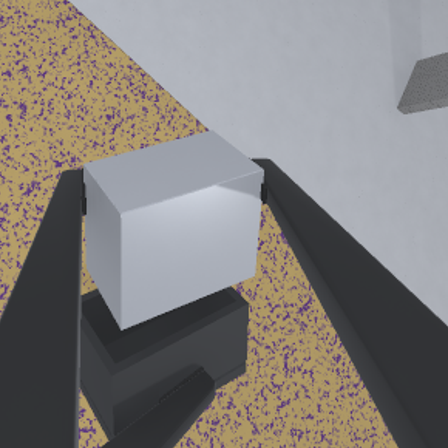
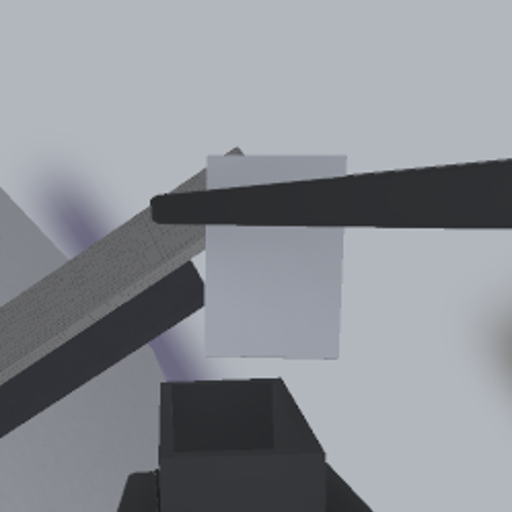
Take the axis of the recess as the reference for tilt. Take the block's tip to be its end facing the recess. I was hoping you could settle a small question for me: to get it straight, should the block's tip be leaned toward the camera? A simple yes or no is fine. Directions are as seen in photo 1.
Yes
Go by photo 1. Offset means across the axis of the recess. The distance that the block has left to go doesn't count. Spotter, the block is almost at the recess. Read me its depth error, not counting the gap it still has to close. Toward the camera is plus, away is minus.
+6.2 mm
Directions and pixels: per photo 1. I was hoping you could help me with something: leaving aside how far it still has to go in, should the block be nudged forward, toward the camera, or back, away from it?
back
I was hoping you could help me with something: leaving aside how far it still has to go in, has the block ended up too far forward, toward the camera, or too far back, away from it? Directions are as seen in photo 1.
forward
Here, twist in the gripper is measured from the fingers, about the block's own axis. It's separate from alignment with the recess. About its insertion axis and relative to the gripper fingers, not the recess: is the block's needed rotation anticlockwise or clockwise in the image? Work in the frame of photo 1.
clockwise
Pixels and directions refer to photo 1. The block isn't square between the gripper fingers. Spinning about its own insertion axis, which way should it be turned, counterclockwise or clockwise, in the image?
clockwise
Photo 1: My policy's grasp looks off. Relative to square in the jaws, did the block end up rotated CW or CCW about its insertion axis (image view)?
CCW
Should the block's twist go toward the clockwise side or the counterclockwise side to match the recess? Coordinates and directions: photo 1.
counterclockwise
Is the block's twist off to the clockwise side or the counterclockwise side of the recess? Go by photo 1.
clockwise
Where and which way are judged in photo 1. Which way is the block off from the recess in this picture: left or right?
right
